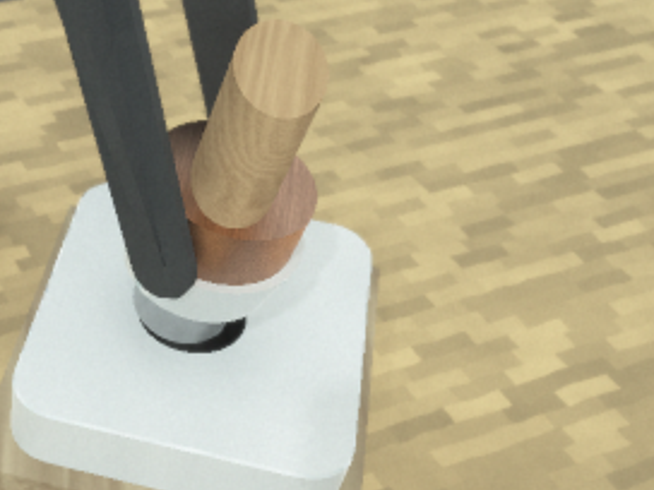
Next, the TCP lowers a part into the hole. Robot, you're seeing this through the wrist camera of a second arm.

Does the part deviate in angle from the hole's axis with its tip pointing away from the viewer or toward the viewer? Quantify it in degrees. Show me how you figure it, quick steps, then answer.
If it were straight, the part would be seen about 46° from end-on
It's seen about 43° from end-on
Its back end leans 46 - 43 = 3° toward the viewer, so its tip points away from the viewer
=> 3° away
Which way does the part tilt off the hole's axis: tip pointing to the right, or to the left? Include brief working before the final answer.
Tip at (179, 307)
50 mm back along its center line: (240, 162)
If it were straight, that would be at (211, 148)
The difference has a component of 32.0 px to the right
At about 4.59 px/mm, that's 32.0 / 4.59 = 7.0 mm
Its back end leans asin(7.0 / 50) = 8° that way, so its tip points to the left
=> left
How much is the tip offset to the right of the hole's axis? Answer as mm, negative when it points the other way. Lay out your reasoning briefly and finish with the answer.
Tip at (179, 307), hole at (191, 313)
Gap along the axis ≈ 3.9 mm
Pushed straight in, it lands at (176, 317)
Its miss has a component of 13.7 px to the left
Scale that way ≈ 3.88 px/mm
Offset = 13.7 / 3.88 = 3.5 mm
=> -3.5
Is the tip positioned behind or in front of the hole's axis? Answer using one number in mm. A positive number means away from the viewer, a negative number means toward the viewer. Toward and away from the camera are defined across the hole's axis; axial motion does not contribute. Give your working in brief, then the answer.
Tip at (179, 307), hole at (191, 313)
Gap along the axis ≈ 3.9 mm
Pushed straight in, it lands at (176, 317)
Its miss has a component of 7.4 px toward the viewer
Scale that way ≈ 2.71 px/mm
Offset = 7.4 / 2.71 = 2.7 mm
=> -2.7
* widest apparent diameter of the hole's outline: 110 px
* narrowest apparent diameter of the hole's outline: 76 px
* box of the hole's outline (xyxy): [137, 275, 246, 353]
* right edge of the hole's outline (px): (246, 323)
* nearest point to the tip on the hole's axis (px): (194, 302)
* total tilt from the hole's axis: 8°
